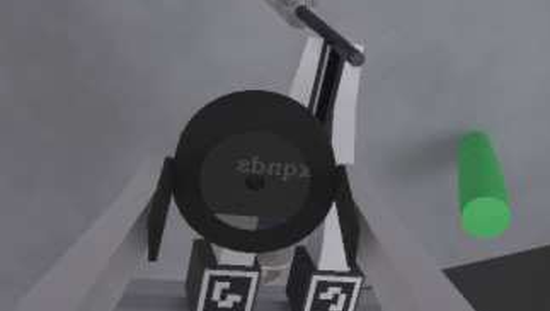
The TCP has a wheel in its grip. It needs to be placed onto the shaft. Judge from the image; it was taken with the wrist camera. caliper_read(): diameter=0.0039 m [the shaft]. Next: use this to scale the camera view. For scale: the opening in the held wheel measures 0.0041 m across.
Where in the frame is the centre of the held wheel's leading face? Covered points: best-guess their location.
[255, 163]

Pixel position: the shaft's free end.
[357, 59]

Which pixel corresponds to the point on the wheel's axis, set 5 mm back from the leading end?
[255, 172]

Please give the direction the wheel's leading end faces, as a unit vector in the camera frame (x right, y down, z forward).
[-0.05, -0.42, 0.91]

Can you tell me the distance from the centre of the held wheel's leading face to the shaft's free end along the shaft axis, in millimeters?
5.7 mm

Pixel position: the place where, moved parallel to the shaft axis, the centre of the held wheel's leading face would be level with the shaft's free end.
[250, 153]

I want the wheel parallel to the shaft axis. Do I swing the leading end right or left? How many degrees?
Left, 12 degrees

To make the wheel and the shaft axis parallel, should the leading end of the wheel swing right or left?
Left

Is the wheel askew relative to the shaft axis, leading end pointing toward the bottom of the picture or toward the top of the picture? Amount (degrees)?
0 degrees

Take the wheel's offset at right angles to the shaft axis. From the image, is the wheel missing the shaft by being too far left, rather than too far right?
Yes

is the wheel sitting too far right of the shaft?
no

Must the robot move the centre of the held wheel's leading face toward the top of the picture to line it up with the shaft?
Yes

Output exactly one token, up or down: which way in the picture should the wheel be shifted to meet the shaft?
up

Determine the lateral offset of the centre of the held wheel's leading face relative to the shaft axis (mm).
33.7 mm
